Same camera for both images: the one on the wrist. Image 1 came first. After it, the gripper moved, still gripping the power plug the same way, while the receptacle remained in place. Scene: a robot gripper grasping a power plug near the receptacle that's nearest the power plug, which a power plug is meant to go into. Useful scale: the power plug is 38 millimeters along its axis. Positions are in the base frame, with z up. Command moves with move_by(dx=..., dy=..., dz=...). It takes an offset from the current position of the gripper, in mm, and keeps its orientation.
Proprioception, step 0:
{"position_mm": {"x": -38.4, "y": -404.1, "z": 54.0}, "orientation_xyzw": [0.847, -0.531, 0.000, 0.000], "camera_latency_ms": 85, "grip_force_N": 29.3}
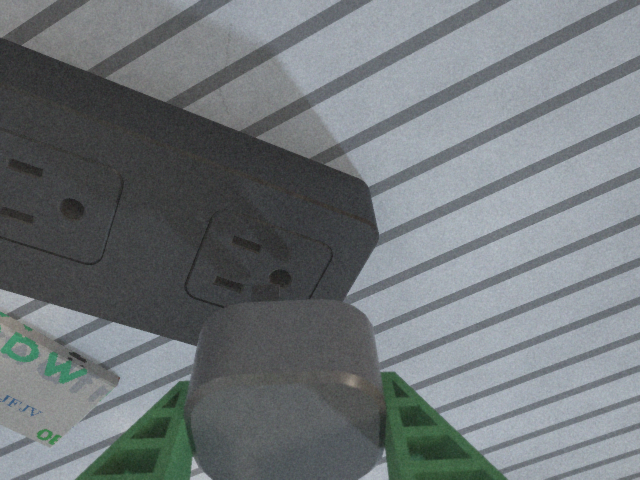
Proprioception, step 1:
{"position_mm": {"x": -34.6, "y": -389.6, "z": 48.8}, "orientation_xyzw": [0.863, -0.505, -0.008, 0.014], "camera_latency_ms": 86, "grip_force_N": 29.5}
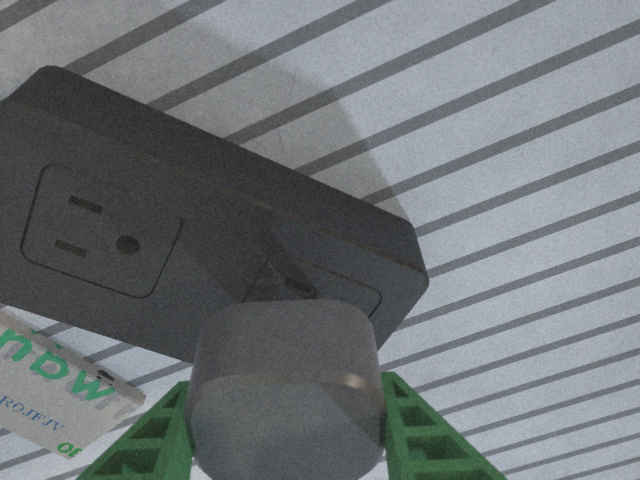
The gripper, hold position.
move_by(dx=0.0, dy=0.0, dz=0.0)
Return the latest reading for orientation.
[0.863, -0.505, -0.008, 0.014]
